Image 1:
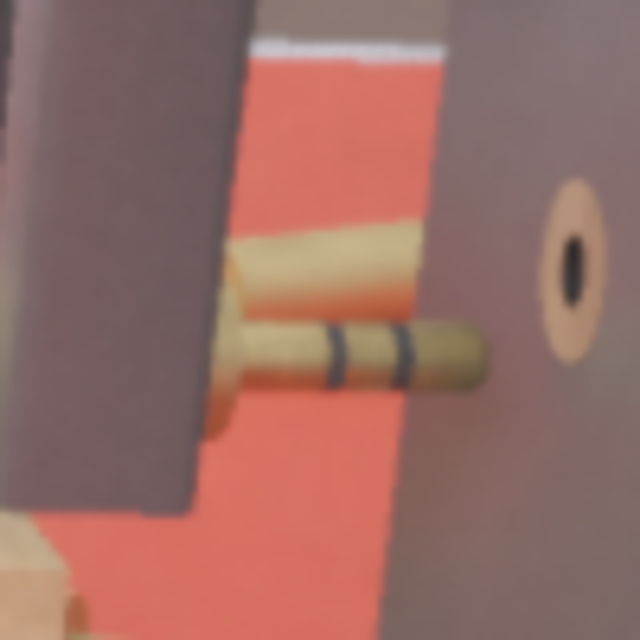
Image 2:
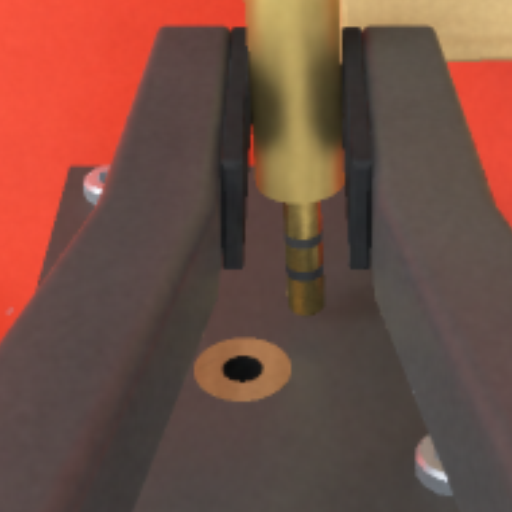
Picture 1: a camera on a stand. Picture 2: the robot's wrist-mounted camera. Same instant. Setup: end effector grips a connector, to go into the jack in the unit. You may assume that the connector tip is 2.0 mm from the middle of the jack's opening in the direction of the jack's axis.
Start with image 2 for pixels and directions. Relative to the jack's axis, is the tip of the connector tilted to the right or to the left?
right
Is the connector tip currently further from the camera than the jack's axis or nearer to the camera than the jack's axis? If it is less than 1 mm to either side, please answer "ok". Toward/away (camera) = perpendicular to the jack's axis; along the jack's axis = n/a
further
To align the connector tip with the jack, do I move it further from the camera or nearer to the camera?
nearer
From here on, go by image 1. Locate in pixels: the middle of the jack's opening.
(573, 271)
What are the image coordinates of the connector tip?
(481, 358)
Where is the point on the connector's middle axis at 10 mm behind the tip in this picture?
(292, 357)
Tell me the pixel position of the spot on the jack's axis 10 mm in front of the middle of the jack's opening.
(376, 266)
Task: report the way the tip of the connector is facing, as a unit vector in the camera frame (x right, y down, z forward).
[0.97, -0.01, 0.24]
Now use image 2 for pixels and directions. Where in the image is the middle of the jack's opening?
(242, 369)
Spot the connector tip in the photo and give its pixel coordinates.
(306, 308)
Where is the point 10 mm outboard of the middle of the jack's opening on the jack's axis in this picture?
(241, 275)
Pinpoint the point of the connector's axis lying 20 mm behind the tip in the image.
(297, 120)
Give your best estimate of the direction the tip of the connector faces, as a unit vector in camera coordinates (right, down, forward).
[0.04, 0.94, 0.33]
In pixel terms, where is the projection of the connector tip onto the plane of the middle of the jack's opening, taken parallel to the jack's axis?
(306, 326)
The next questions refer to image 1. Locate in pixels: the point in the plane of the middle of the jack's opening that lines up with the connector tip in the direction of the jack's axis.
(520, 358)
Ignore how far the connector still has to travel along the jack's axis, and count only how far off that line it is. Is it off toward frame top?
No
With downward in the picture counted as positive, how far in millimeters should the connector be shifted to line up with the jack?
-4.4 mm
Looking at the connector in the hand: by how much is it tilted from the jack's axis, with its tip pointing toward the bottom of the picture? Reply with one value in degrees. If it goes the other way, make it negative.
-1
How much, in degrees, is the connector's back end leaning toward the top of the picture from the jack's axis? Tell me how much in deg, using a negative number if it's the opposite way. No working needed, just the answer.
-1
